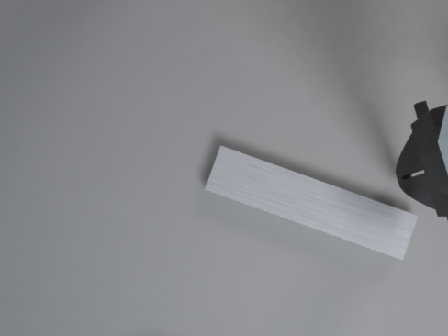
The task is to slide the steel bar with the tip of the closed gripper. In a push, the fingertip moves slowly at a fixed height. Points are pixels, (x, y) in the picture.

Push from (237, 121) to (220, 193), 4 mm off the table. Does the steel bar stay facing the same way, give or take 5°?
No

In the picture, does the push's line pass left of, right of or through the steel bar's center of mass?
Left of it

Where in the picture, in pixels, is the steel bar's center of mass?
(310, 202)

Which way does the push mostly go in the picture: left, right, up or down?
down
